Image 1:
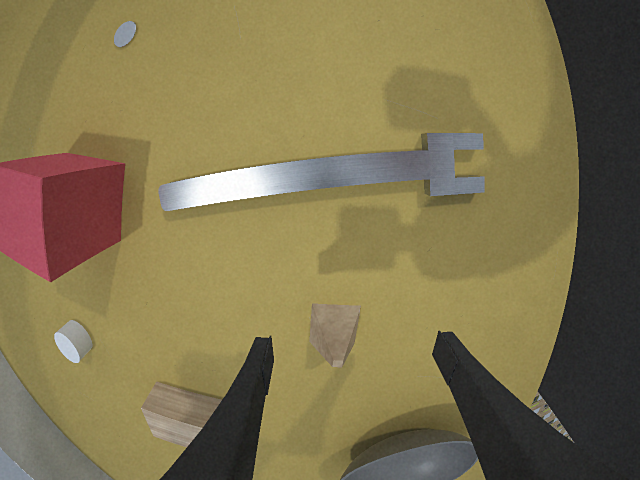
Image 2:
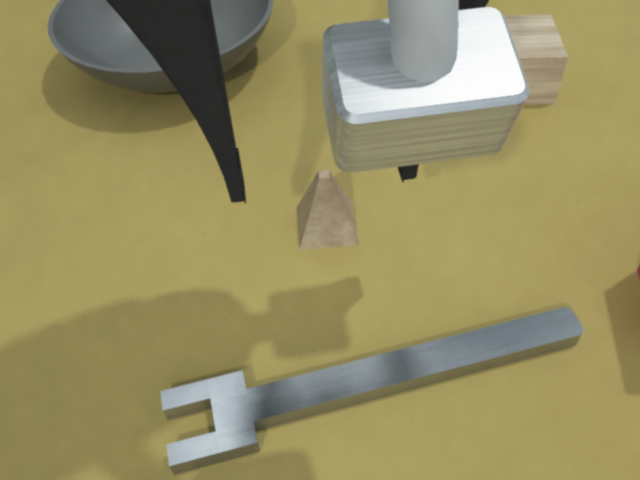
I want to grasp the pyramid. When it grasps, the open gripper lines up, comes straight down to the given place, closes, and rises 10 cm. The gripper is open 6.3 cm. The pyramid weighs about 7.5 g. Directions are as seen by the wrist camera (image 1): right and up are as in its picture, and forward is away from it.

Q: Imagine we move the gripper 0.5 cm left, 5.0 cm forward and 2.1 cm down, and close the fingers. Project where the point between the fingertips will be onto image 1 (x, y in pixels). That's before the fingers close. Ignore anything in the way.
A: (336, 349)

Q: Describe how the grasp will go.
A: It's held firmly, and lifts cleanly.

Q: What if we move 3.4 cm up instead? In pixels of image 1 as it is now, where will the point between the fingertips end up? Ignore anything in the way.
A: (359, 257)

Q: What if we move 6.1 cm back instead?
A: (397, 465)

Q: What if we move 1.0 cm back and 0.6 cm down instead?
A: (360, 374)

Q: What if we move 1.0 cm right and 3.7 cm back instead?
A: (412, 398)
